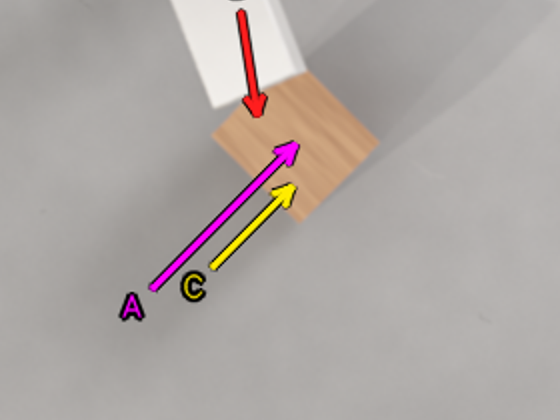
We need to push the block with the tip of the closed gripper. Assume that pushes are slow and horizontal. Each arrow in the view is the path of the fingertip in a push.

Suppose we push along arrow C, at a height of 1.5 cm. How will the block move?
It slides, and turns counterclockwise by about 5° (seen from above).
